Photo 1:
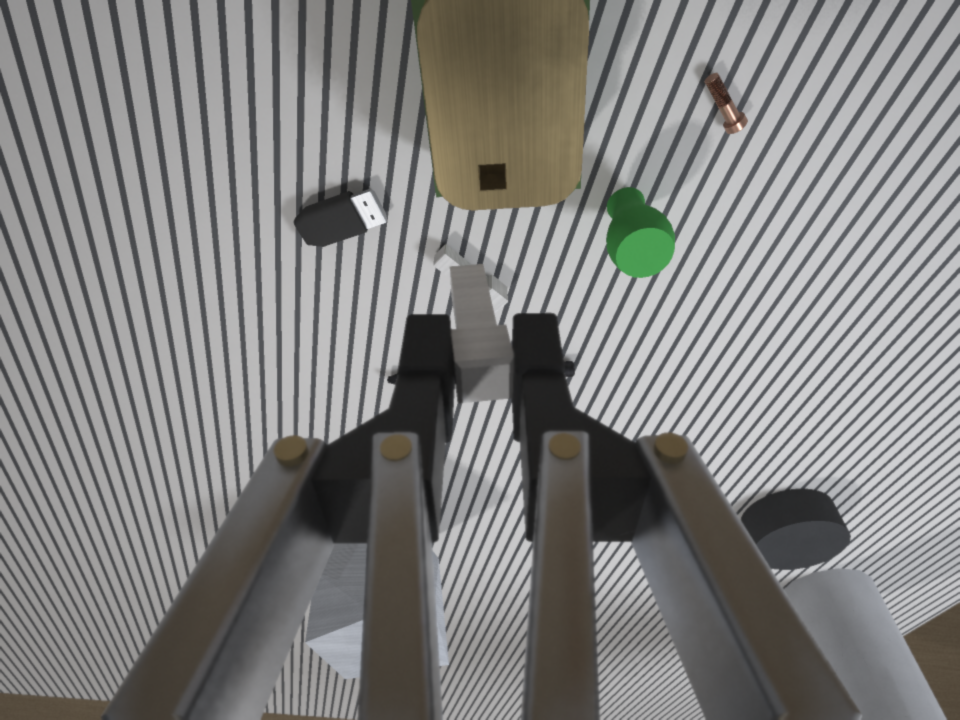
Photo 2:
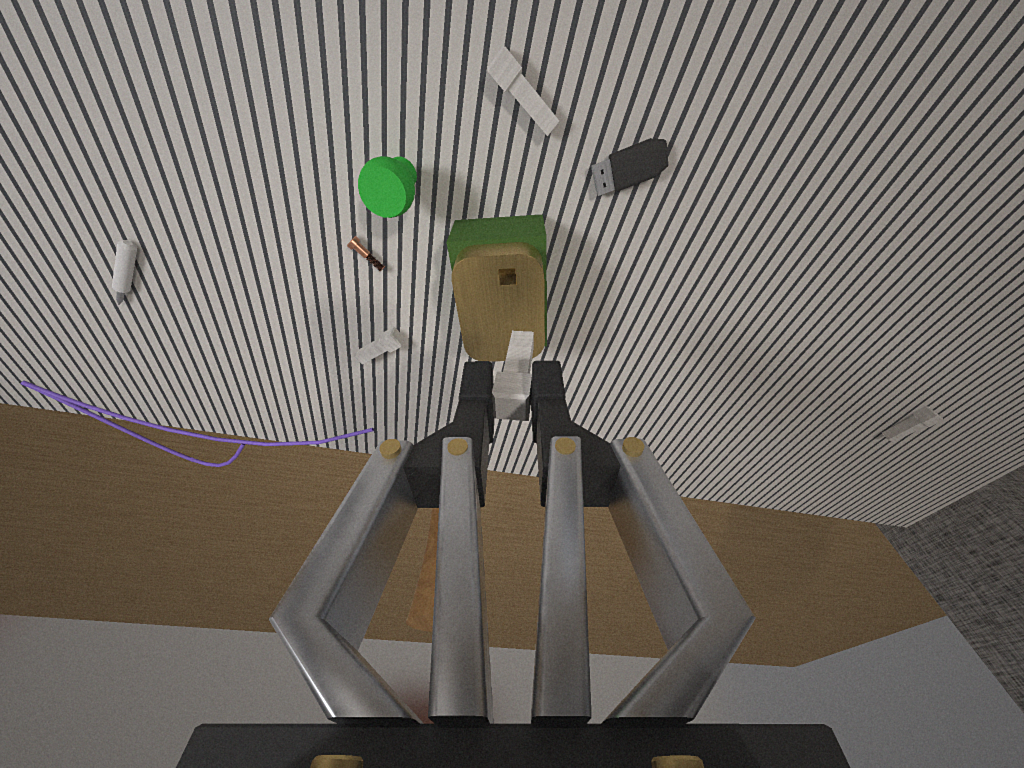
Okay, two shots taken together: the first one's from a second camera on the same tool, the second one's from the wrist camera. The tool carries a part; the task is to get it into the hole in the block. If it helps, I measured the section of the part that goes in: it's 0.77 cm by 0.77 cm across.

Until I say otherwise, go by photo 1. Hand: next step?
Swing the part's rear end 7° left, pivoting on its leading end. Turn it 3° counterclockwise, as seen from its rear end. Shift the part 6.4 mm right and 0.6 mm toward the camera. Then push it straight in.
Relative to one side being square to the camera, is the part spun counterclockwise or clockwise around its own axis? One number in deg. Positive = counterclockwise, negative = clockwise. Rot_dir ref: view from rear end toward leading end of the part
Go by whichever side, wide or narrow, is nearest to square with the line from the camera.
-7
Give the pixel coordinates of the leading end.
(466, 278)
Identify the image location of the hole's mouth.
(492, 177)
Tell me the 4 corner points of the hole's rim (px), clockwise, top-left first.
(478, 165), (505, 163), (506, 189), (480, 190)
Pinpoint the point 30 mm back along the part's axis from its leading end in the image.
(481, 363)
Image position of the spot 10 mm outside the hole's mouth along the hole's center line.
(492, 192)
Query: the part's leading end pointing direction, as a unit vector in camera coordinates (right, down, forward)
[-0.12, -0.65, 0.75]
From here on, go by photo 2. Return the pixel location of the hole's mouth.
(507, 277)
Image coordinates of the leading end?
(523, 339)
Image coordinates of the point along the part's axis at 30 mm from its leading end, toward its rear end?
(512, 395)
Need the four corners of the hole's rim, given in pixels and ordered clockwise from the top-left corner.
(498, 269), (515, 268), (516, 284), (499, 285)
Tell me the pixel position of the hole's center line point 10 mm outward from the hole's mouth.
(507, 286)
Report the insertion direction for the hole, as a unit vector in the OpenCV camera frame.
[0.00, -0.66, 0.75]
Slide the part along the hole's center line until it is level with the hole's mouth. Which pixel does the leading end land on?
(521, 276)
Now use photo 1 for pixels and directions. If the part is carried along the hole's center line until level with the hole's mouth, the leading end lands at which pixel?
(471, 179)
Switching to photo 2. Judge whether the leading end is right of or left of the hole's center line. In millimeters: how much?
Right, 6.4 mm
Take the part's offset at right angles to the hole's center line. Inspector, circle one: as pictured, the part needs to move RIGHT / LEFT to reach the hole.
Left
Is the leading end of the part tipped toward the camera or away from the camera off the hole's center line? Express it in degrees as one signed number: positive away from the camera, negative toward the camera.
-1
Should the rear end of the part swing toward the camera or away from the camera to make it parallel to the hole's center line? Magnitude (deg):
Toward, 1°
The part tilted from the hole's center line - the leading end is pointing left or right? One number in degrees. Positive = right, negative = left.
7
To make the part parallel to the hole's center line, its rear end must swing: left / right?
Right
